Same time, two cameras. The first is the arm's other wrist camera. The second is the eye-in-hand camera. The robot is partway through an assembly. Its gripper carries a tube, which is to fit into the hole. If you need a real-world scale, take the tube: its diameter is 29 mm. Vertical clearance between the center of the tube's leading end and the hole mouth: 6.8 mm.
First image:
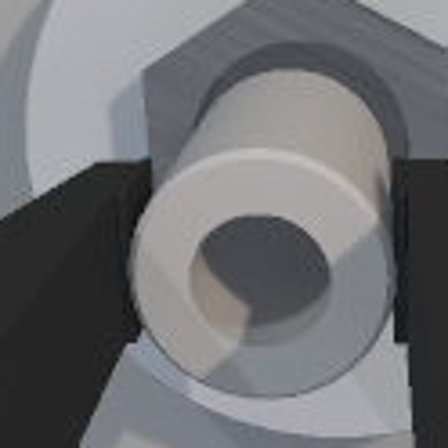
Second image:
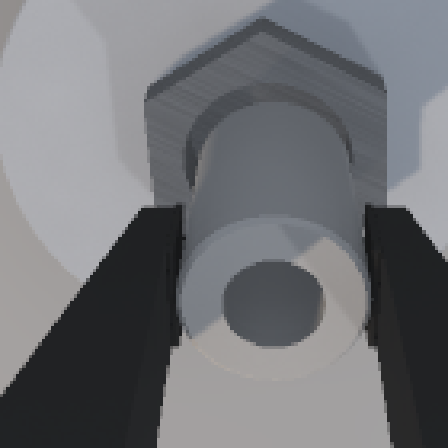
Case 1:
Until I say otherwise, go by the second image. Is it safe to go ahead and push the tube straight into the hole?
Not yet. Tilt the tube's back end 3 deg away from the viewer, pivoting on its tip. Then guide it straight in.
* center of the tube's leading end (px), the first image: (289, 166)
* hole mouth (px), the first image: (299, 149)
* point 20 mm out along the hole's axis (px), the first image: (290, 179)
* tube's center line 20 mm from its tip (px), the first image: (279, 207)
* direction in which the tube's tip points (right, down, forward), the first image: [0.00, -0.34, 0.94]
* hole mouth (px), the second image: (268, 162)
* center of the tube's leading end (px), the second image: (273, 172)
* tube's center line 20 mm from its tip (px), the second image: (273, 221)
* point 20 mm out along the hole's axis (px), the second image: (268, 212)
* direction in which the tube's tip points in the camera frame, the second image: [0.00, -0.32, 0.95]
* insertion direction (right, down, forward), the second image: [0.00, -0.37, 0.93]
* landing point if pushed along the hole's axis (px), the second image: (273, 156)
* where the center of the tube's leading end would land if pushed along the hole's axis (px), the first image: (292, 157)
